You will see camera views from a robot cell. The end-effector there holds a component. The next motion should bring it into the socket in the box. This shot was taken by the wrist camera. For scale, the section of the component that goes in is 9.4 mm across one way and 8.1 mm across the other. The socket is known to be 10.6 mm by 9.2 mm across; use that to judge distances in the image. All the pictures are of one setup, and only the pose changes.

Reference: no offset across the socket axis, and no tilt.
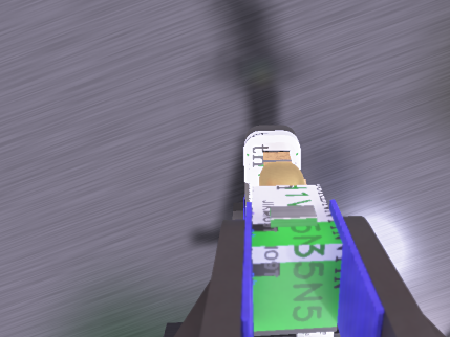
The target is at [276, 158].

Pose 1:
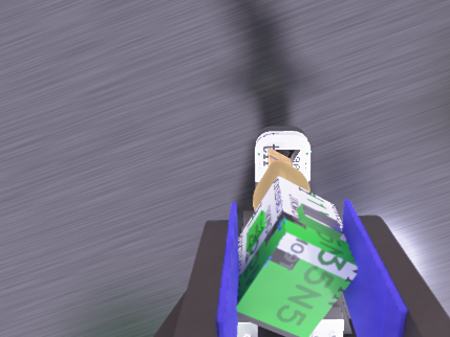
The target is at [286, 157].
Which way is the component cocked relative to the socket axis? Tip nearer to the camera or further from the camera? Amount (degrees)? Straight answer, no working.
Nearer, 2°

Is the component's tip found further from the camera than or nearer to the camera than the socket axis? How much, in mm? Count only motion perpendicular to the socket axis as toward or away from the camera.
Nearer, 1.1 mm
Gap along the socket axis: 2.9 mm

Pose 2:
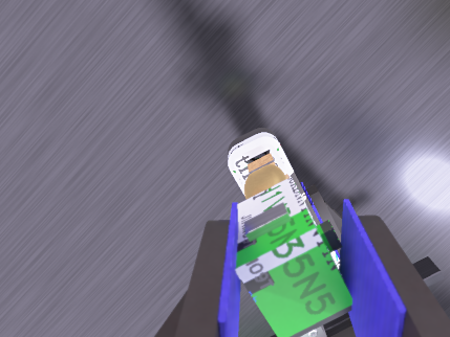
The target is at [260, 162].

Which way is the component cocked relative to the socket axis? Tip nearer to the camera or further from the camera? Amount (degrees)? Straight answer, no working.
0°

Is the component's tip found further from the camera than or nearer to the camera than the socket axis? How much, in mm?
Further, 0.1 mm
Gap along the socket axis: 2.4 mm

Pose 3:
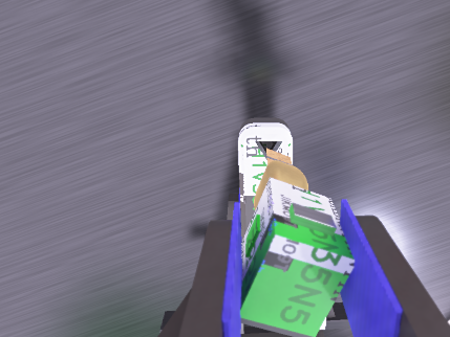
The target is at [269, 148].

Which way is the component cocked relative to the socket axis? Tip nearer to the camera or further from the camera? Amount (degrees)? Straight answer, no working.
0°

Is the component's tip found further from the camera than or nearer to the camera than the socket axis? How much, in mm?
Further, 1.4 mm
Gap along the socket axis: 7.6 mm

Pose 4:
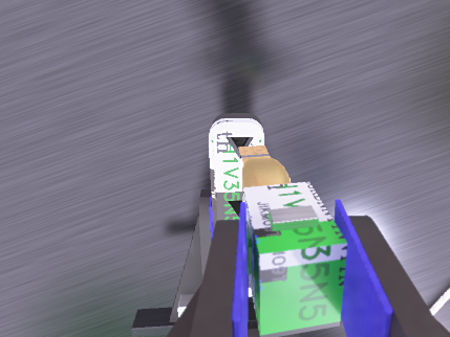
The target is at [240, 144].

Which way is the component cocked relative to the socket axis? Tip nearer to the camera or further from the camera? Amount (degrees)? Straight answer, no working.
Nearer, 2°

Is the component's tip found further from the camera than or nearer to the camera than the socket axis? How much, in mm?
Further, 0.4 mm
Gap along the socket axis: 8.1 mm

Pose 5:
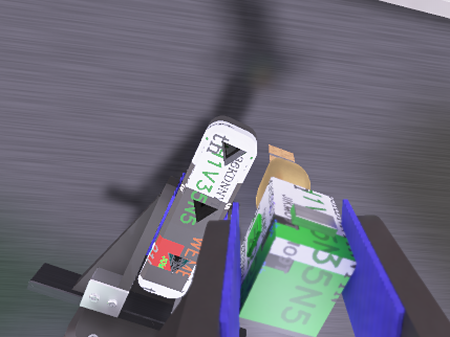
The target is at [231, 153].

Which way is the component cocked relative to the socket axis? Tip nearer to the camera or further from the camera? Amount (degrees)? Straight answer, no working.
Nearer, 1°

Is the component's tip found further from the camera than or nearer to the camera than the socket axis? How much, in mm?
Nearer, 1.4 mm
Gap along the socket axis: 5.1 mm
